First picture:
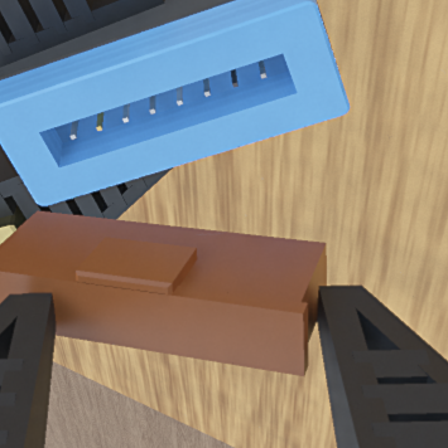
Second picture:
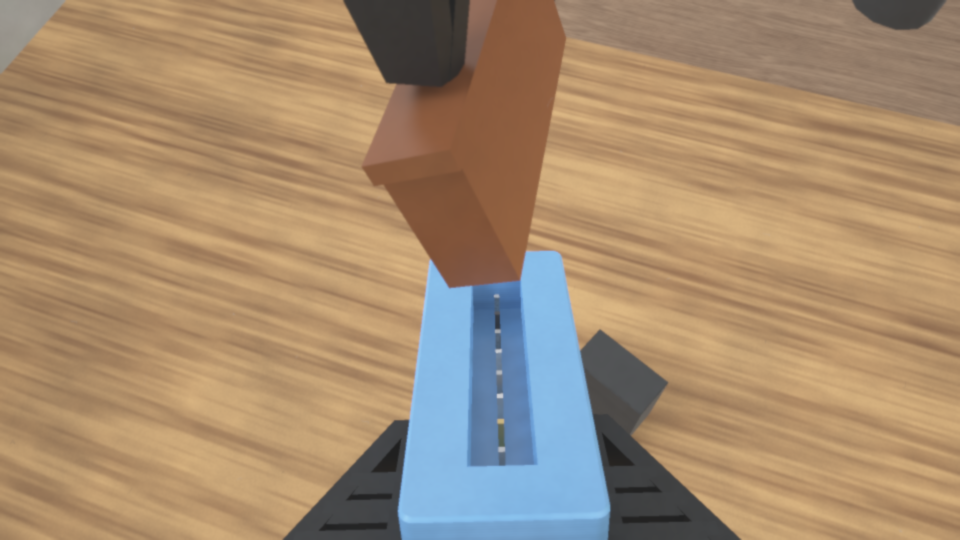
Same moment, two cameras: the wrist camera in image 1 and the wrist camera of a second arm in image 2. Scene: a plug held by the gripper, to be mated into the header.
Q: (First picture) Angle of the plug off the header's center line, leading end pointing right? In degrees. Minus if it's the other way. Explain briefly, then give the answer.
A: Leading end at (175, 249)
10 mm back along its center line: (144, 291)
If it were straight, that would be at (176, 311)
The difference has a component of 31.8 px left
At about 9.0 px/mm, that's 31.8 / 9.0 = 3.5 mm
Its back end leans asin(3.5 / 10) = 20° that way, so its leading end points right
Final answer: 20

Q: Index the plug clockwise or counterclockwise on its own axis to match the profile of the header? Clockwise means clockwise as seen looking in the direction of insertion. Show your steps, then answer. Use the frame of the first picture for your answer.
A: Across its leading end, its midline runs from (41, 233) to (327, 267)
Matched to the header, that would run from (49, 265) to (321, 231)
So it's rolled about 14° clockwise
Final answer: Counterclockwise

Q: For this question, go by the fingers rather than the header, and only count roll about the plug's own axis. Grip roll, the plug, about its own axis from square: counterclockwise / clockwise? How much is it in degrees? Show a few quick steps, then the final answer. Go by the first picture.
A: Across its leading end, its midline runs from (41, 233) to (327, 267)
Square in the fingers, that would run from (41, 228) to (327, 273)
So it's rolled about 2° counterclockwise
Final answer: 2° counterclockwise

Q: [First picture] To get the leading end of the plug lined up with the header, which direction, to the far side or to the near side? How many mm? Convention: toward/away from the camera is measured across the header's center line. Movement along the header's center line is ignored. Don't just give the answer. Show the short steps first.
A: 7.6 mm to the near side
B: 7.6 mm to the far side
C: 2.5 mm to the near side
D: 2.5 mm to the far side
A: The first picture: leading end at (175, 249), header at (166, 113)
The second picture: leading end at (516, 147), header at (498, 351)
Let g be the gap along the axis, d the offset away from the first picture's camera, and s the offset to the right in the first picture
s ≈ 1.0 mm
In the first picture it looks 16.5 mm out along the axis: 0.56 g + 0.83 d - 0.01 s = 16.5
In the second picture it looks 20.6 mm out along the axis: 0.8 g - 0.21 d + 0.57 s = 20.6
Solving: g = 25.7 mm, d = 2.5 mm
Final answer: C

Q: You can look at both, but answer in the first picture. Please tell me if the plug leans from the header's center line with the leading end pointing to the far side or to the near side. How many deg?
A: 14° to the far side

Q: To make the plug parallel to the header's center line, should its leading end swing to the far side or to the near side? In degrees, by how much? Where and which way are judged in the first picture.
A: 14° to the near side
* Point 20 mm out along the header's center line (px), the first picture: (166, 203)
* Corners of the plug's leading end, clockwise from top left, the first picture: (38, 209), (326, 241), (327, 293), (44, 256)
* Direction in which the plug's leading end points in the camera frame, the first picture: [0.36, -0.33, 0.87]
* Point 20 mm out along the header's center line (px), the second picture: (493, 200)
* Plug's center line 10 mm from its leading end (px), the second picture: (481, 66)
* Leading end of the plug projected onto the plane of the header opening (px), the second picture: (519, 350)
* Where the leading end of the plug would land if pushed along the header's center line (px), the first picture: (173, 126)
